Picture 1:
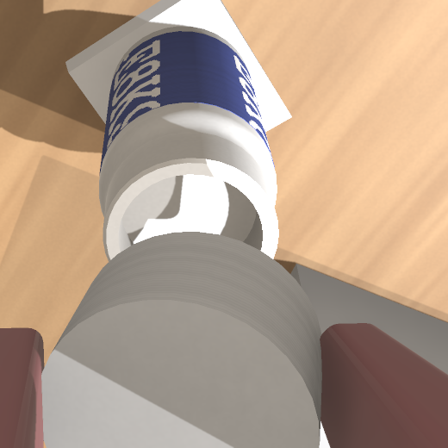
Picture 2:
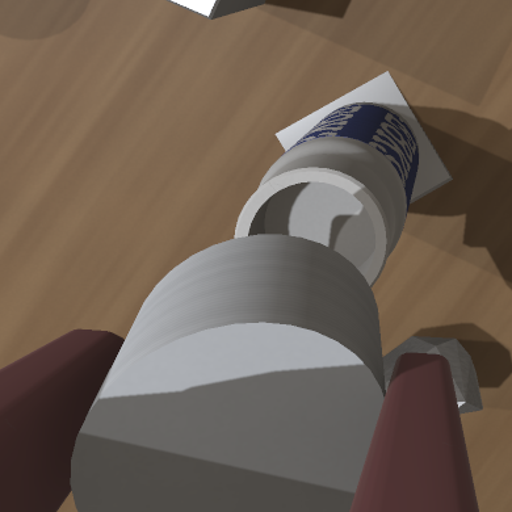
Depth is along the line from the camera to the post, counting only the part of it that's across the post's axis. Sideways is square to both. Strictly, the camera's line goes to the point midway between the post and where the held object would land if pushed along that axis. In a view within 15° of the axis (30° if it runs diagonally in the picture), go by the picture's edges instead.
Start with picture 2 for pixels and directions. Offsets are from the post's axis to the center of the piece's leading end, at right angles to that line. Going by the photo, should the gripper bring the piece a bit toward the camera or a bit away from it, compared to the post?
A bit toward the camera, 1.5 mm.
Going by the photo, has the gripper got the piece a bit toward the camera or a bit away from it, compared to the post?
A bit away from the camera, 1.5 mm.
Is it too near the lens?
No
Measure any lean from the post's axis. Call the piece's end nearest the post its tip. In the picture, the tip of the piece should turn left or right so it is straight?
right
